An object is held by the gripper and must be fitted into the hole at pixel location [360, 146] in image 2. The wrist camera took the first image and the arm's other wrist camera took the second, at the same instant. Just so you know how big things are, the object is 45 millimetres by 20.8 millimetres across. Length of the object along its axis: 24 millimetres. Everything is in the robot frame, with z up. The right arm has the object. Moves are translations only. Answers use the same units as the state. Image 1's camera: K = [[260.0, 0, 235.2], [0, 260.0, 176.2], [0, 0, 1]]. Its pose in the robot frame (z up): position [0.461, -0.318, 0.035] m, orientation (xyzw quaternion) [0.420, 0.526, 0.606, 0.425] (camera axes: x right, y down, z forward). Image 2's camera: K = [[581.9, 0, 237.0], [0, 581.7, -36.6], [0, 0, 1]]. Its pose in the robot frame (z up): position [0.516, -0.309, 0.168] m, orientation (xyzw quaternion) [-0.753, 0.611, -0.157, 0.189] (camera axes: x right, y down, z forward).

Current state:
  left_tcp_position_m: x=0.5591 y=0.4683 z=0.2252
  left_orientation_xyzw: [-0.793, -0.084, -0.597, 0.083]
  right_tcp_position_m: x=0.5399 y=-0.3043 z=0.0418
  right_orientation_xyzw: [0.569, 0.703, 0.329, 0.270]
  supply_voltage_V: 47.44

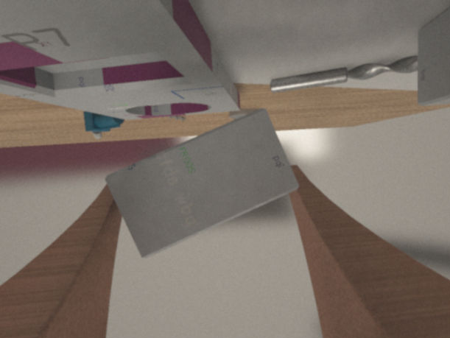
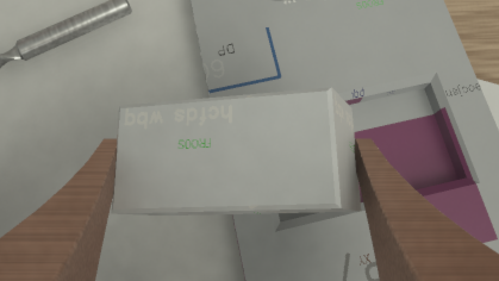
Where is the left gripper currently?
x=0.5591 y=0.4683 z=0.2252
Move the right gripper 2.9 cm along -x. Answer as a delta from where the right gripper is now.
x=-0.0290 y=0.0000 z=0.0000
